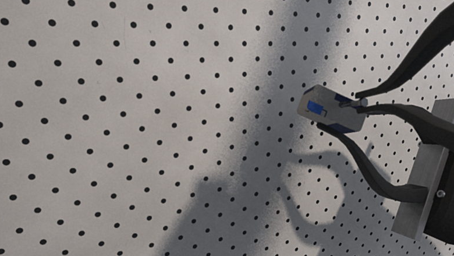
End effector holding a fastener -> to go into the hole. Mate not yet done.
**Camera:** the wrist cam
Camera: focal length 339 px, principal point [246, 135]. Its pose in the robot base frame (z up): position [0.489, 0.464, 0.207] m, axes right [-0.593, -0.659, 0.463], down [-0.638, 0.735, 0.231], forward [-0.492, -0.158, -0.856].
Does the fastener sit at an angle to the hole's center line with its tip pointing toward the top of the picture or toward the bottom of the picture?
up

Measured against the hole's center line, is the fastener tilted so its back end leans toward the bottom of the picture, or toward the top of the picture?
down
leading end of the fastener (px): [341, 104]

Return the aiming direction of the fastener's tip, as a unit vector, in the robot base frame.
[-0.26, 0.04, -0.96]

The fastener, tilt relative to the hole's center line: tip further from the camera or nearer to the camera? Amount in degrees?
nearer, 7 deg

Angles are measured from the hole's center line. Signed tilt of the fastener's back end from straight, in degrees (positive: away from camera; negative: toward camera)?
+7°
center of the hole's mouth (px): [341, 104]
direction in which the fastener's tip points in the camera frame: [-0.32, -0.02, 0.95]
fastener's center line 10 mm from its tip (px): [352, 103]
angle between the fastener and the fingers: 4 deg

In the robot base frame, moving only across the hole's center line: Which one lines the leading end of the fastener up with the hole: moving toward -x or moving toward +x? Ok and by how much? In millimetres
0.0 mm
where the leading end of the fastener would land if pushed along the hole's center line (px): [341, 104]

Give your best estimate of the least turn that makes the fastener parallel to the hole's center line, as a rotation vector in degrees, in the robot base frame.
[-2, 10, 1]
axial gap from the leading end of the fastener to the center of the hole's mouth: 0.5 mm
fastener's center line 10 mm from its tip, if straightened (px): [349, 101]

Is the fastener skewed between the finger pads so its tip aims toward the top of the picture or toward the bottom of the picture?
up
